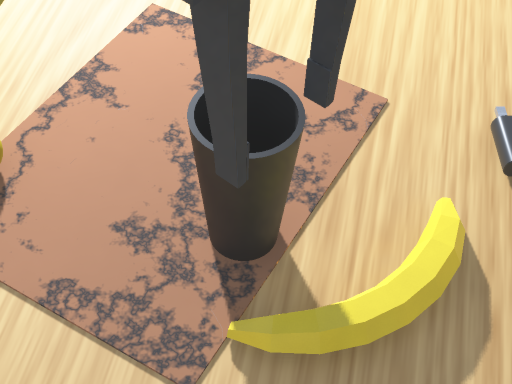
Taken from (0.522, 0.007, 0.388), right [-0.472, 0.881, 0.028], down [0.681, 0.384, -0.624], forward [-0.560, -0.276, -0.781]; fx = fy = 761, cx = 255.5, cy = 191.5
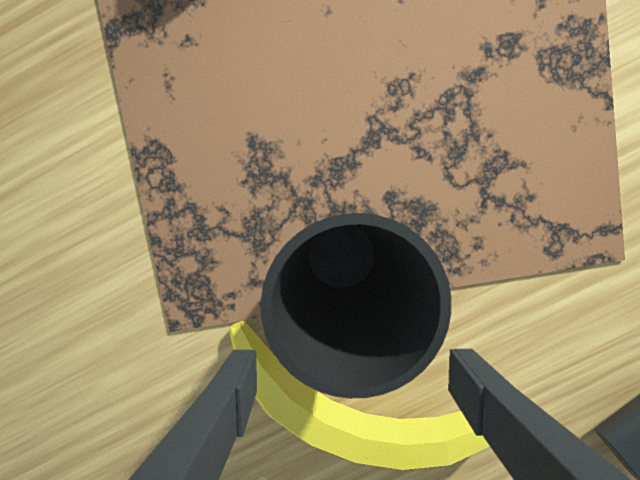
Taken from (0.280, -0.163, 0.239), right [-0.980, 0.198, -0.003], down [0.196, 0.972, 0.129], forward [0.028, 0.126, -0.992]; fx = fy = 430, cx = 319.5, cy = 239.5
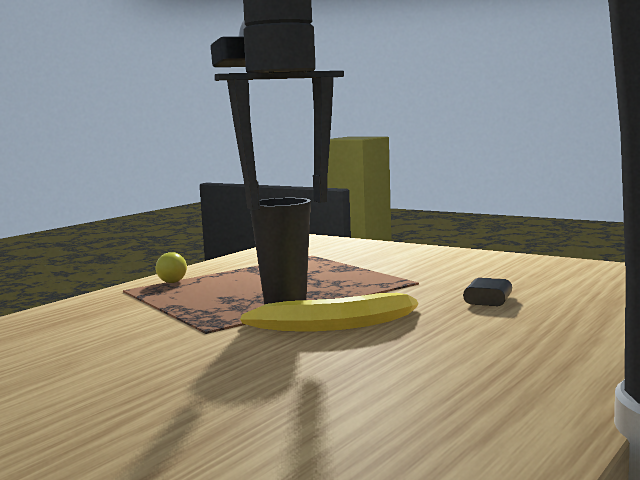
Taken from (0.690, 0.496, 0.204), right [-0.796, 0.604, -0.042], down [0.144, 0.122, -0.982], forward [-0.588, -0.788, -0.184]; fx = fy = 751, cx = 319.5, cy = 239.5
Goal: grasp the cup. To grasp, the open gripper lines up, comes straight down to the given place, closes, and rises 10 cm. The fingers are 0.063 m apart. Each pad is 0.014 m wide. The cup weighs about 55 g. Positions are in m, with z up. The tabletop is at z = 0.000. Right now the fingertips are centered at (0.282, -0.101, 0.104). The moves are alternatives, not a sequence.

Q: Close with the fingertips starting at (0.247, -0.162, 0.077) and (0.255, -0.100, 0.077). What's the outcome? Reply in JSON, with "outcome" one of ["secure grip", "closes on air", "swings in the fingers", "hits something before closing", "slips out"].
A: {"outcome": "hits something before closing"}

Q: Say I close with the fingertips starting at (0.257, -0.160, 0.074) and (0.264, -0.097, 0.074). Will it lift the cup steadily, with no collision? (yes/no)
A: no

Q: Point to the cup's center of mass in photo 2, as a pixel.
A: (346, 273)

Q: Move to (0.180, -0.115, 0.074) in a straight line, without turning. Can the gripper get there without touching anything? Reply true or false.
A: false
